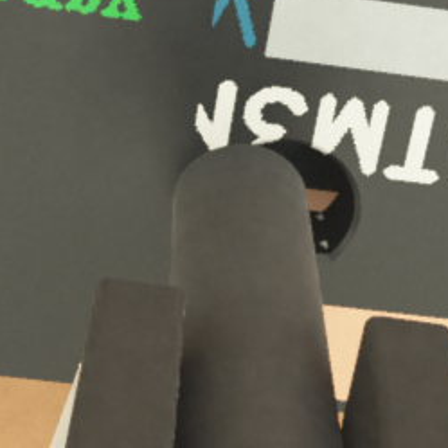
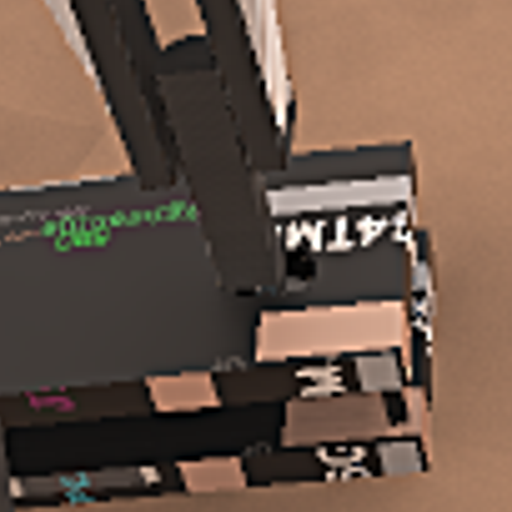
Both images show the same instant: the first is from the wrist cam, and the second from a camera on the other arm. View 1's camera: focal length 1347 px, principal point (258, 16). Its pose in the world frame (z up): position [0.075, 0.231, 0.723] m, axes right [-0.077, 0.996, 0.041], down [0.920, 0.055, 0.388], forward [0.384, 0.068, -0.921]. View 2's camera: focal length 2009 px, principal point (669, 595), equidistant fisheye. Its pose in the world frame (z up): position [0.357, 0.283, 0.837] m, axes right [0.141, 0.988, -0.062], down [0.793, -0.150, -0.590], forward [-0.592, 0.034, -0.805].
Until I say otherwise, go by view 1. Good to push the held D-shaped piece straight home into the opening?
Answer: No. Shift the held D-shaped piece 3.2 mm to the right and 1.1 mm away from the viewer. Then slide it straight in.
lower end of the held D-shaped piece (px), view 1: (239, 203)
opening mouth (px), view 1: (279, 211)
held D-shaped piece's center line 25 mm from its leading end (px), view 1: (251, 404)
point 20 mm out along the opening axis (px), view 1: (296, 364)
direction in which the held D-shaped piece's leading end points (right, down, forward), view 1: [-0.04, -0.39, 0.92]
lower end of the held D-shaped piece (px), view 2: (252, 273)
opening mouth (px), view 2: (273, 273)
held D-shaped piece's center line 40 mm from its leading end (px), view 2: (193, 72)
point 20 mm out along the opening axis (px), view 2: (246, 177)
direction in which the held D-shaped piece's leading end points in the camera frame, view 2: [0.06, 0.59, 0.81]
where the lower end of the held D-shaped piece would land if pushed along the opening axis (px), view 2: (252, 274)
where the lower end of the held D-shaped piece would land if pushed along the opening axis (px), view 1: (239, 202)
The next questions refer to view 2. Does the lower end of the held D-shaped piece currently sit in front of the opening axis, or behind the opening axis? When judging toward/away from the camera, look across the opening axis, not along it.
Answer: behind
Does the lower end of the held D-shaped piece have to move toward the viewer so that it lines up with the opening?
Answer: yes
